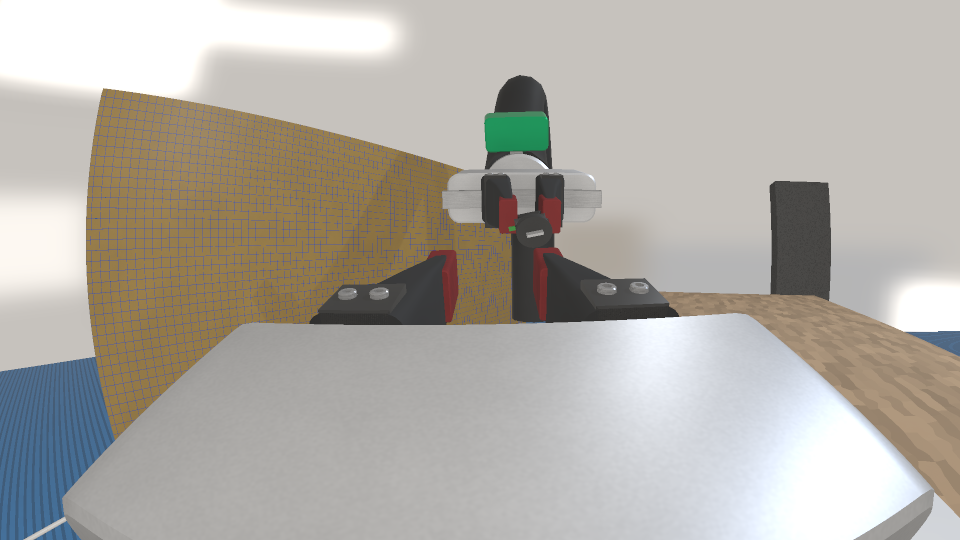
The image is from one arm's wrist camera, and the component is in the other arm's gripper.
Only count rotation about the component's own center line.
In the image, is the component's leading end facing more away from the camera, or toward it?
toward
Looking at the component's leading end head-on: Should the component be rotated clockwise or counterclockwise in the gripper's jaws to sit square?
clockwise
